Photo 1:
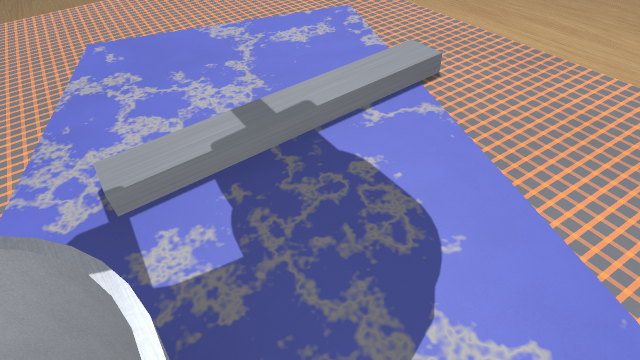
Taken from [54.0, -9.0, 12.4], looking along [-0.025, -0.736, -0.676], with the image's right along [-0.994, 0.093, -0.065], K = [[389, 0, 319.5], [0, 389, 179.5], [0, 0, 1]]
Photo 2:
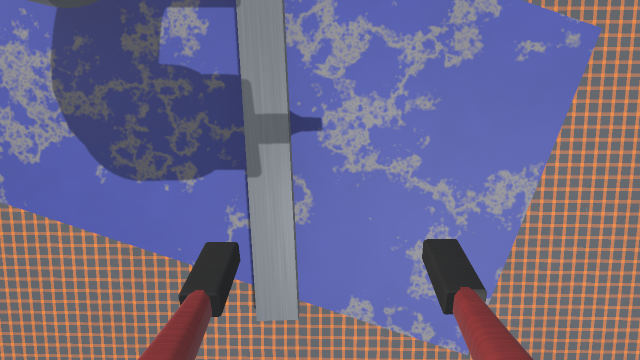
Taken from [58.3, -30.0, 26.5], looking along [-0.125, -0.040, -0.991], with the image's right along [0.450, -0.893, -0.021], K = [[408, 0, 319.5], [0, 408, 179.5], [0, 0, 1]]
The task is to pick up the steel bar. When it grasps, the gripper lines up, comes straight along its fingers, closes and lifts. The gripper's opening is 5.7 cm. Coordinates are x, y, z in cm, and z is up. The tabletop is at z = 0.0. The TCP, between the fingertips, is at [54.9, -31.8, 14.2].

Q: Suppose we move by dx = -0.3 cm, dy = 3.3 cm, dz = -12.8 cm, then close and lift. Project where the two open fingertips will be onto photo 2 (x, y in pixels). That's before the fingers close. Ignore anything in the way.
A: [234, 169] and [326, 168]

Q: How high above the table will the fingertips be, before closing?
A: 1.3 cm

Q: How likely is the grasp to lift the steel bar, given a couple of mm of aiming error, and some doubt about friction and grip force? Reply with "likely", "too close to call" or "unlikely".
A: too close to call

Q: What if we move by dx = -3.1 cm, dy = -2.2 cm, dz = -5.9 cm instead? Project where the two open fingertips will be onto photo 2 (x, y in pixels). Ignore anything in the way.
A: [281, 290] and [402, 288]

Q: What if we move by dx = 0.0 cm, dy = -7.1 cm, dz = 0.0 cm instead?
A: [440, 350] and [620, 348]

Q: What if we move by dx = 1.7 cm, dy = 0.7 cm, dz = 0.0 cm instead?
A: [242, 192] and [428, 189]
